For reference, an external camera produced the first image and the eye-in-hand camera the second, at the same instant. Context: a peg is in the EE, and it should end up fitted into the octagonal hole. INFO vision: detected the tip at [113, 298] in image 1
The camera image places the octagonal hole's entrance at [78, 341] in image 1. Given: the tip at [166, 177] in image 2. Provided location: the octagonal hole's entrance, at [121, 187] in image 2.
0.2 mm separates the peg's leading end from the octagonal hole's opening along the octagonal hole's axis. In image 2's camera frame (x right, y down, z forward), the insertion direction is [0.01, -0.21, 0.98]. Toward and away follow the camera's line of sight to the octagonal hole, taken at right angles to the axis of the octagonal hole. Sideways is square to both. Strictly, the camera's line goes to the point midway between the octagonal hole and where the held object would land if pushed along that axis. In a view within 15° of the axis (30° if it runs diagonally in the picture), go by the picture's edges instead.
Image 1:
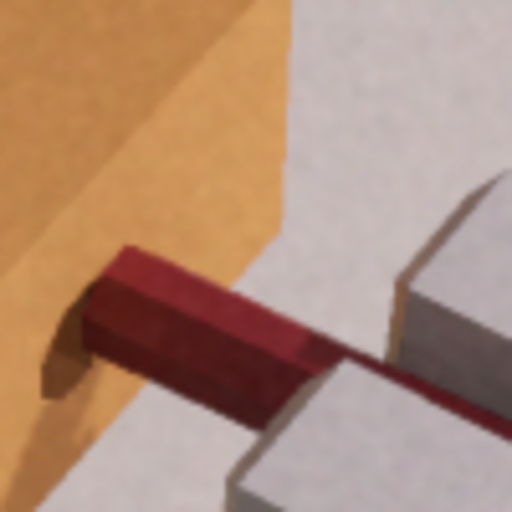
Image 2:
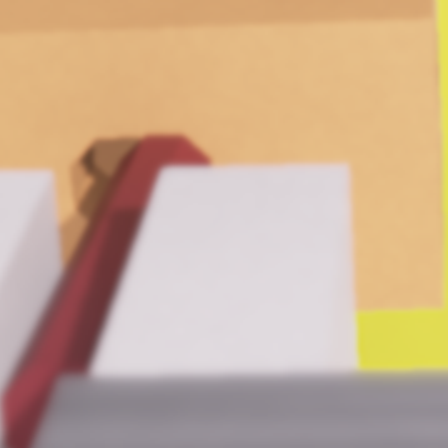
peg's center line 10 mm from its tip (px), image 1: [259, 368]
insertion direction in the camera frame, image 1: [-0.84, -0.43, 0.34]
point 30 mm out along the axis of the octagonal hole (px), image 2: [19, 418]
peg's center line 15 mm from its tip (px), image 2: [125, 272]
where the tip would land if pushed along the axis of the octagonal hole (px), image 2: [167, 175]
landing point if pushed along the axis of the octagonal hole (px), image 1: [109, 297]
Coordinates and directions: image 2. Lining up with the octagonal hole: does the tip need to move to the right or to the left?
left
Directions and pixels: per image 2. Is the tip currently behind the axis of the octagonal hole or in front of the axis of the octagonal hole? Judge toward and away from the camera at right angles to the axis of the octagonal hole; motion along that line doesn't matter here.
in front
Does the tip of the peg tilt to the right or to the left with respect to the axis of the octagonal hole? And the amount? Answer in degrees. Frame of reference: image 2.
1 degree right
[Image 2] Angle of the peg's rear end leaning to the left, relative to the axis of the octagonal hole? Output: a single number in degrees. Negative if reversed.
+1
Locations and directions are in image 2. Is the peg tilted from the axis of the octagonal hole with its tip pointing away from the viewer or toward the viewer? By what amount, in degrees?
0 degrees
